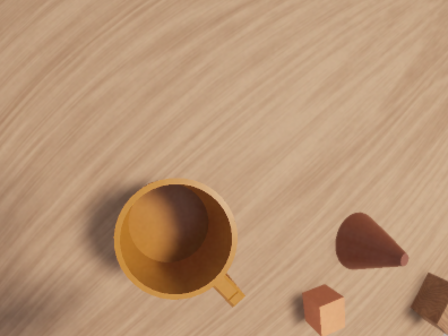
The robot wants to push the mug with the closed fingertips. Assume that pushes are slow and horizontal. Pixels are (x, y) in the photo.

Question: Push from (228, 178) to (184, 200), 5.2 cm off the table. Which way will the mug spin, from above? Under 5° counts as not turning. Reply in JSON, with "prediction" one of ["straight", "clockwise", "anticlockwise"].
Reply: {"prediction": "anticlockwise"}
